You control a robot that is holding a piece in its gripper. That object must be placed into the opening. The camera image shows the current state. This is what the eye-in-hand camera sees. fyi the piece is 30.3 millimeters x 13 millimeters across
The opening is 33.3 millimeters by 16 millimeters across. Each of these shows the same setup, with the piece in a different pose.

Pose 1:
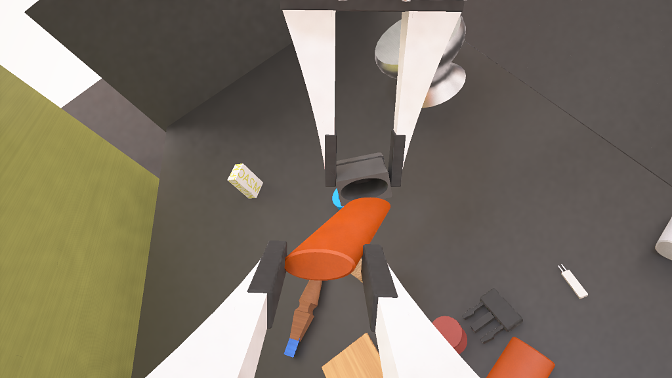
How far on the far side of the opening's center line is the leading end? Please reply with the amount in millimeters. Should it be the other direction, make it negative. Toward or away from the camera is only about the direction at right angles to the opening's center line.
5
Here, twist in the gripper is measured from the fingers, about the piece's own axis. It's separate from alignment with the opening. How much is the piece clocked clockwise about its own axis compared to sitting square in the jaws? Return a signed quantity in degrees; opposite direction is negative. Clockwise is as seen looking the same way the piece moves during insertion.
-10
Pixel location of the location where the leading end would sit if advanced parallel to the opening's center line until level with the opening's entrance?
(365, 196)
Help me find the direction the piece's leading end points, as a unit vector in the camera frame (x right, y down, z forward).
[0.28, -0.18, 0.94]

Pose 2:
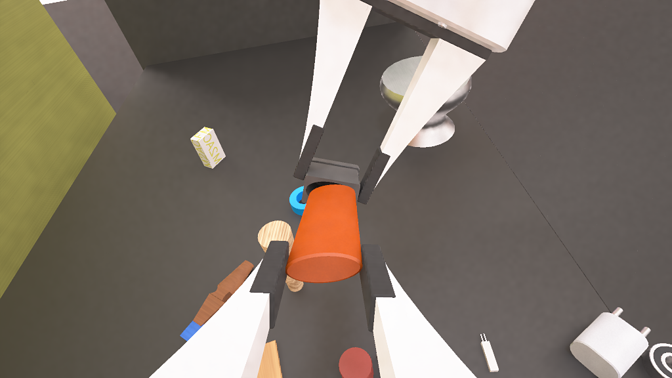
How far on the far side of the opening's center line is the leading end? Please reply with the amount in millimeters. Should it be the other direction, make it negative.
0
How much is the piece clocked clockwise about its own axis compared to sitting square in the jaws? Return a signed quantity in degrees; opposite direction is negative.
-8
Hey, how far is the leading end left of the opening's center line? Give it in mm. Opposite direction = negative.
-1
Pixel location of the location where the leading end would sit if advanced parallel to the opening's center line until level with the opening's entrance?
(332, 193)
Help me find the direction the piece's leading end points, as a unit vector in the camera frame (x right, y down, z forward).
[0.02, -0.28, 0.96]

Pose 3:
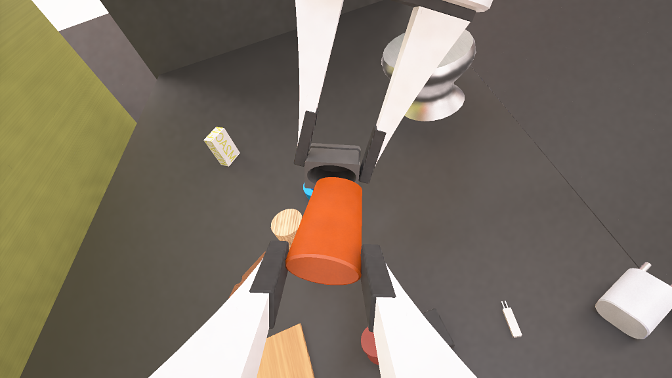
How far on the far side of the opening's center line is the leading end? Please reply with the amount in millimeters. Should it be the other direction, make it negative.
3
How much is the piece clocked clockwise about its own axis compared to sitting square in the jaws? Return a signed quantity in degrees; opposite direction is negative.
6
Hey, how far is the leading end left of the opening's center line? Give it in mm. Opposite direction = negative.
-6
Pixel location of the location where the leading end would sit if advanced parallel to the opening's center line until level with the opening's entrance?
(339, 182)
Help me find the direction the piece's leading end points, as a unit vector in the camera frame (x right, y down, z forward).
[0.07, -0.33, 0.94]

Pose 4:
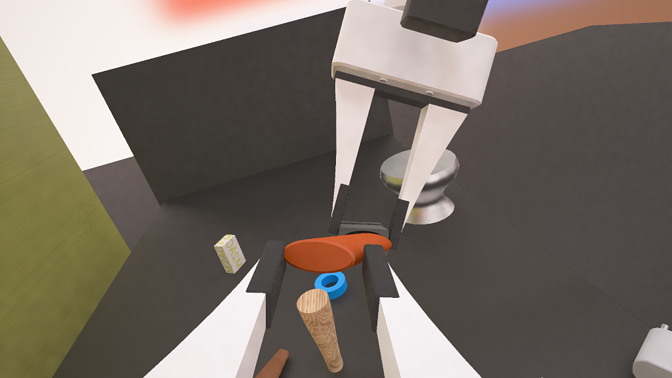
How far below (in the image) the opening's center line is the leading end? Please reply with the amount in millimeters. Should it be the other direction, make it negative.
-3
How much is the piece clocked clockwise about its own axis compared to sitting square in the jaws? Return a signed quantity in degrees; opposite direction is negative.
1
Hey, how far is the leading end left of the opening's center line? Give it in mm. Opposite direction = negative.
0
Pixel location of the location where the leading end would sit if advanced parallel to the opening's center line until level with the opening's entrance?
(364, 237)
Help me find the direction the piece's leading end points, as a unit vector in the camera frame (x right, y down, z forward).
[0.29, 0.10, 0.95]

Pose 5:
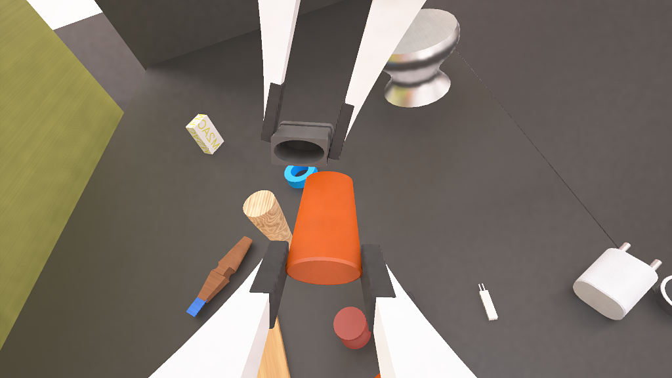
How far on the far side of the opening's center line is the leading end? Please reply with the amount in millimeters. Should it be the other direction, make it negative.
10
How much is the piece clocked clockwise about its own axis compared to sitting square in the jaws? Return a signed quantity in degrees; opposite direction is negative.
0
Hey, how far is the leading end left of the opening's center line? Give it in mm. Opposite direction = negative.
-24
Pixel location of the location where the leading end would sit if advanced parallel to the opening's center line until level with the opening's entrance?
(329, 176)
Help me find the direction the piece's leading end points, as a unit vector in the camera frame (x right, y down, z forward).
[0.00, -0.38, 0.92]

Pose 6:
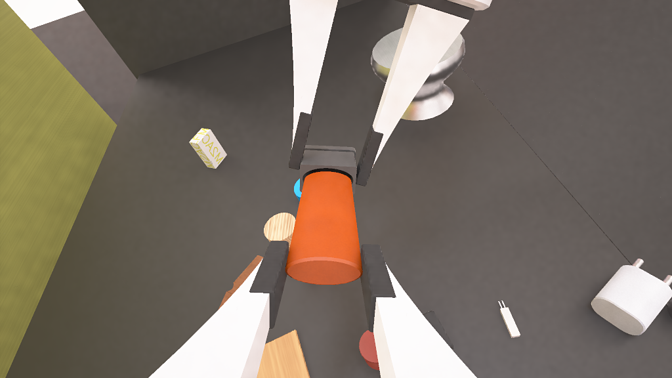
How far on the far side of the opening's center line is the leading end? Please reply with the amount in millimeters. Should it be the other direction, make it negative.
0
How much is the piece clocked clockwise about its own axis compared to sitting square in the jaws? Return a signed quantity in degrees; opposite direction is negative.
0
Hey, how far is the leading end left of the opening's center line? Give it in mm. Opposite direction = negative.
0
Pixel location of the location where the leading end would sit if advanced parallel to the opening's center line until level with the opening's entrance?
(327, 179)
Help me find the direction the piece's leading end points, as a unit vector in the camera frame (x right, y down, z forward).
[-0.01, -0.38, 0.92]
